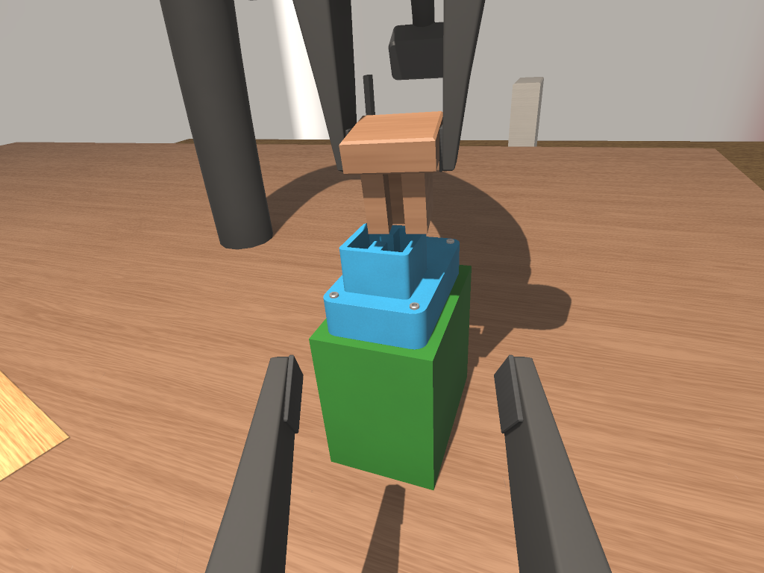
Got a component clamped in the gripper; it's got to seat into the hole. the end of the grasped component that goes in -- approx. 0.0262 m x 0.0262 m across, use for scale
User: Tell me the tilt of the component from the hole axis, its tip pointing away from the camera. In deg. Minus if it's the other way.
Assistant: 6
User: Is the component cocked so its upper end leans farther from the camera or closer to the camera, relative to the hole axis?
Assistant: closer
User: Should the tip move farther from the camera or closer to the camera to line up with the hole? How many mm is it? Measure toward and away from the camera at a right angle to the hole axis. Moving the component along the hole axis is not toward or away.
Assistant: 4 mm farther
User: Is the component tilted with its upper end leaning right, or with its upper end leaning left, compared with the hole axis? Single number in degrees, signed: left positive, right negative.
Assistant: 2
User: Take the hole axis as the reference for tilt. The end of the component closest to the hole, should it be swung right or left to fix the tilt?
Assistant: It should be swung left.
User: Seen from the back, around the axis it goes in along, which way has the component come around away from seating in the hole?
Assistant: Counterclockwise
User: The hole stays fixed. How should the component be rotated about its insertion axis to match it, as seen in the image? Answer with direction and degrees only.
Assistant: clockwise 8 degrees
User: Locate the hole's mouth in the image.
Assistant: (384, 237)
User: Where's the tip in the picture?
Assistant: (402, 219)
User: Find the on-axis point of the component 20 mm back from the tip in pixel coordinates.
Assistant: (398, 178)
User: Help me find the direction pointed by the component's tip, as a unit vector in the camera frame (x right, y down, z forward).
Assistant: [0.11, 0.81, 0.58]
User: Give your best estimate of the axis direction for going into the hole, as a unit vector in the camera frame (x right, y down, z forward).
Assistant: [0.07, 0.87, 0.49]
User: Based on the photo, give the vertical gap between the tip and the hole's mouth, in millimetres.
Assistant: 10
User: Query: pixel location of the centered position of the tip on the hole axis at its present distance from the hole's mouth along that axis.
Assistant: (382, 218)
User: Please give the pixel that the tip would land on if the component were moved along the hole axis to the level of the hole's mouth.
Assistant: (403, 239)
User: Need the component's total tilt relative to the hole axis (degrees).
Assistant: 7
